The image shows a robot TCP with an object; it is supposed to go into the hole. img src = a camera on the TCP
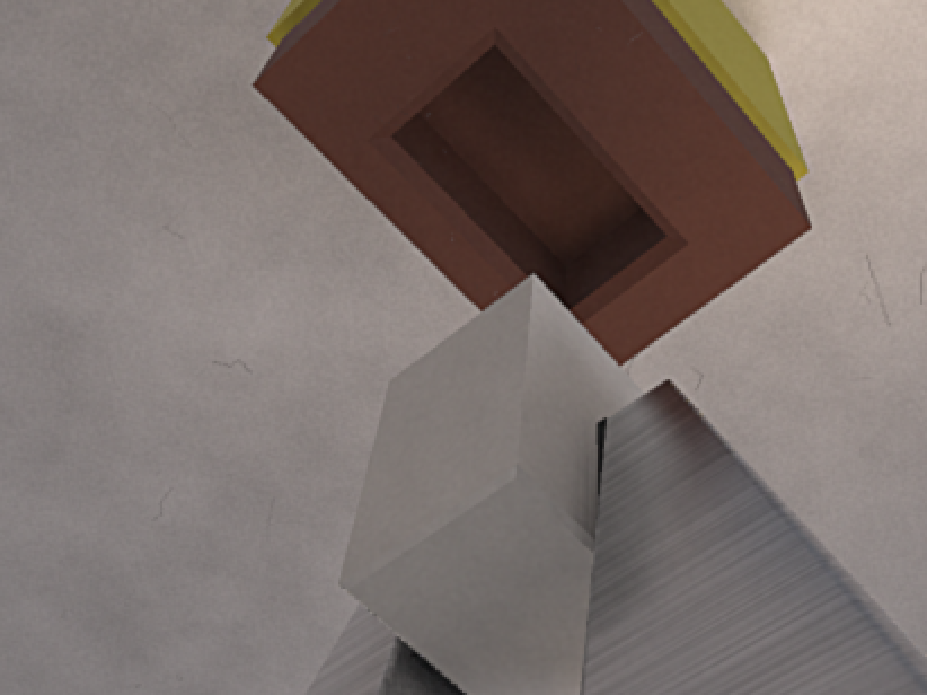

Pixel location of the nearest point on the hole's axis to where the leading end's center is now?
[508, 428]

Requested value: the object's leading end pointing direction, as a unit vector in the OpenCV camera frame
[0.04, -0.54, 0.84]

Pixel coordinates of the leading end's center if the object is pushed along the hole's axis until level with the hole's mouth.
[580, 205]

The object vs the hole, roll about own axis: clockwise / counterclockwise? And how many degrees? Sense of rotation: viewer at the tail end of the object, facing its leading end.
clockwise, 1.3°

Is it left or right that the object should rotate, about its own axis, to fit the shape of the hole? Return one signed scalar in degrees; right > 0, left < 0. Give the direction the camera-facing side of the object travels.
-1.3

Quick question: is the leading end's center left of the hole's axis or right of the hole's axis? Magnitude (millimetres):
right, 7 mm

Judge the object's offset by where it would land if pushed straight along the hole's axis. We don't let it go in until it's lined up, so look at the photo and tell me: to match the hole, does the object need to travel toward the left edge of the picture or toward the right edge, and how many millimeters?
Toward the left edge, 7 mm

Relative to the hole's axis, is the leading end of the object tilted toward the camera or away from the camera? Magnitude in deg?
toward, 0.1°

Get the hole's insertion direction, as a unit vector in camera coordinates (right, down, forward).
[0.04, -0.54, 0.84]

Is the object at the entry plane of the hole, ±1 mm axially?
no

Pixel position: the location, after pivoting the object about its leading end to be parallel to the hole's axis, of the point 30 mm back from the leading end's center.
[574, 660]

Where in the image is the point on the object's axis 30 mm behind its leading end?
[572, 660]

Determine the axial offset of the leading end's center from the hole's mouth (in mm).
57 mm

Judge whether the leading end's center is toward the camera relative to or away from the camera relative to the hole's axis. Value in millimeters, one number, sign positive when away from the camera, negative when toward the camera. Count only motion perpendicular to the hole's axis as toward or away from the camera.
1

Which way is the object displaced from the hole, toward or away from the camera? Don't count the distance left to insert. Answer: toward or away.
away

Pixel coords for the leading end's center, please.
[577, 445]

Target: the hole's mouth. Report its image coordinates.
[530, 193]

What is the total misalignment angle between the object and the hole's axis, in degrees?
0.2°
